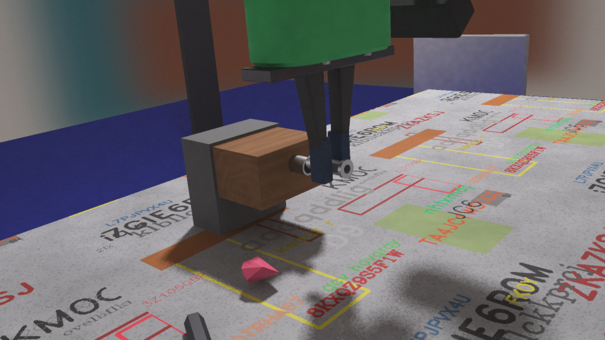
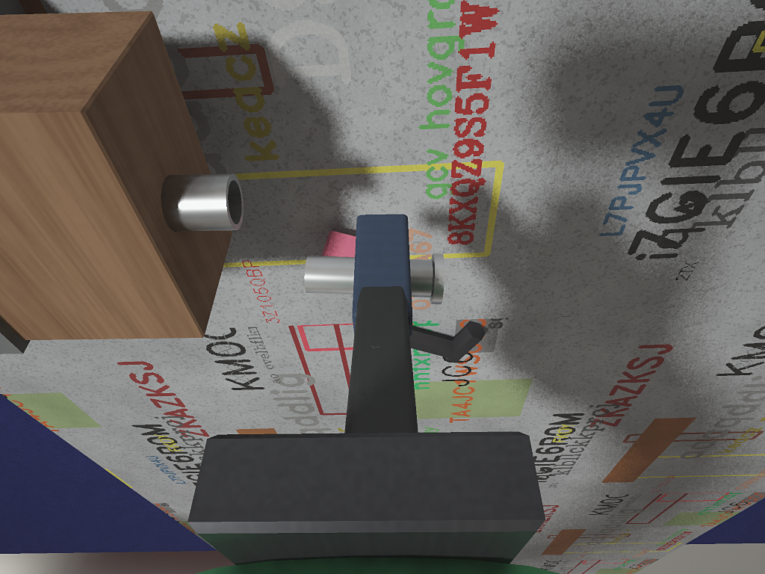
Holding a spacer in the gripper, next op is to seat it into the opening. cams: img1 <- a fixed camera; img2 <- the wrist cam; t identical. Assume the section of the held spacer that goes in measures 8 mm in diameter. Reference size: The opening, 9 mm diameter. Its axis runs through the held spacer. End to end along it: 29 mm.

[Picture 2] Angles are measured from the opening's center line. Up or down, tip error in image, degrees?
Up 3°
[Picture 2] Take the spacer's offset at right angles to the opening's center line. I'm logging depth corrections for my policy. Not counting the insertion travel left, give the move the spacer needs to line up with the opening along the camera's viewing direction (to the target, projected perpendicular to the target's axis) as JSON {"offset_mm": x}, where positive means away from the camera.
{"offset_mm": -2.7}
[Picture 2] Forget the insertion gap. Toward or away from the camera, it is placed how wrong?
Too far away from the camera
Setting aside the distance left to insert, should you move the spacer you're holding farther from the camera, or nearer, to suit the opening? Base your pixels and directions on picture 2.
Nearer
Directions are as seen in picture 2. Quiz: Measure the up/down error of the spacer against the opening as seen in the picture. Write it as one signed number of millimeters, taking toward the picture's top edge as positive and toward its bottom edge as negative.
-15.2 mm
